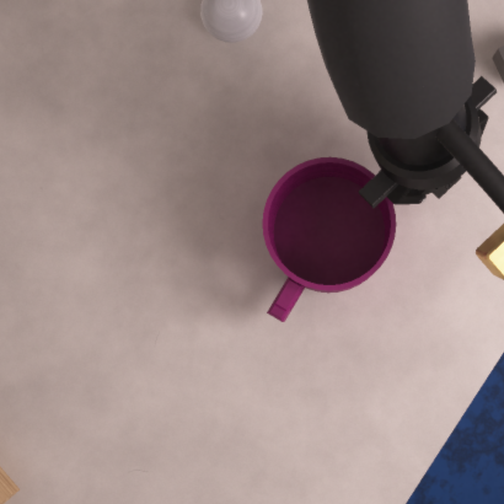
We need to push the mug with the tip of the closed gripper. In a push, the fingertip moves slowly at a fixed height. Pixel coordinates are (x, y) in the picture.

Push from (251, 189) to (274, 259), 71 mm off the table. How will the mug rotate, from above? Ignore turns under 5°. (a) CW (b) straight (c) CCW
c
